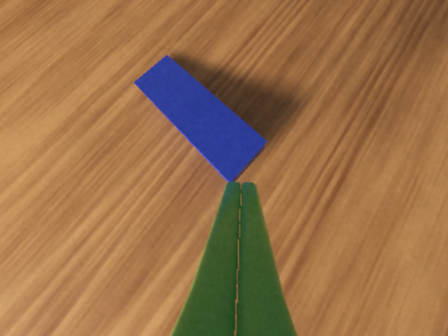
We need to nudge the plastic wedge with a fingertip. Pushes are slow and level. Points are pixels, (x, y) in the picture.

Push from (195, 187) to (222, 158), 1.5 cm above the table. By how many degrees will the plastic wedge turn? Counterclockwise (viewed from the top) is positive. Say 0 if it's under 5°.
11
